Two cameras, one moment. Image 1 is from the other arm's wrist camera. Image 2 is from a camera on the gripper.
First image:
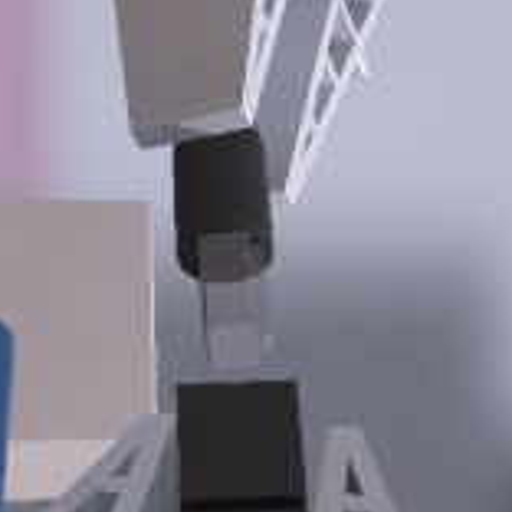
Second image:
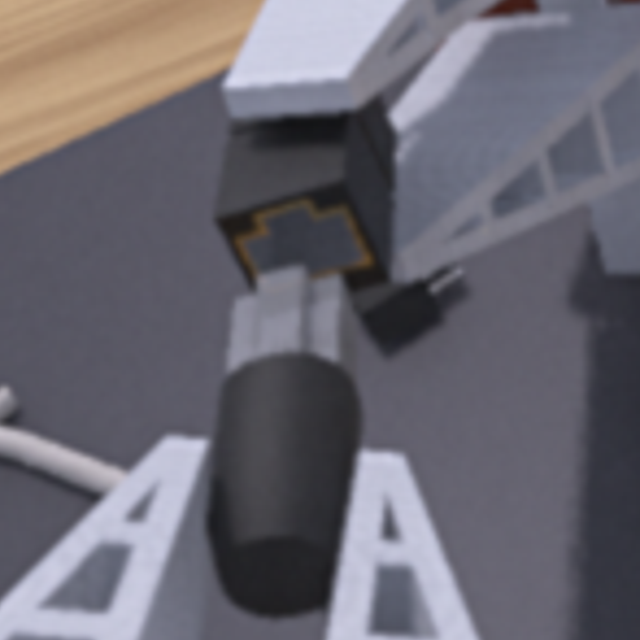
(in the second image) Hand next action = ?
Twist the held part 4.8 deg counterclockwise, as seen from its tail end. Then guide it straight in.
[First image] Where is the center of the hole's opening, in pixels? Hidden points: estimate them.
x=235, y=414
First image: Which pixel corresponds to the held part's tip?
x=231, y=347
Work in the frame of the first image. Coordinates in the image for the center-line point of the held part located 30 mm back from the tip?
x=220, y=173
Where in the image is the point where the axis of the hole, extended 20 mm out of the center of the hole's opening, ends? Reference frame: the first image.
x=227, y=289
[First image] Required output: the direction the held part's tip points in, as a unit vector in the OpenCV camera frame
[0.06, 0.85, -0.53]
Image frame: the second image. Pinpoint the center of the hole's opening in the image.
x=303, y=250
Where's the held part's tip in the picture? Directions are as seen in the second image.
x=296, y=308
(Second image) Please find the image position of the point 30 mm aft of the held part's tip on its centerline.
x=283, y=506
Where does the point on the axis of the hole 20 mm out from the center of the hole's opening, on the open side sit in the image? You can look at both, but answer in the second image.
x=290, y=367
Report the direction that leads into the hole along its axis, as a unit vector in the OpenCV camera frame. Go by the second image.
[0.05, -0.64, 0.77]
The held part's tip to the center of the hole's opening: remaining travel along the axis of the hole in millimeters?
10.4 mm
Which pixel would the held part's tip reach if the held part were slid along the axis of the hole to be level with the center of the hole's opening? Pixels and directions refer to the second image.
x=303, y=250
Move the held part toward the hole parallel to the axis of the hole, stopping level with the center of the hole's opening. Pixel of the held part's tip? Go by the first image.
x=235, y=414
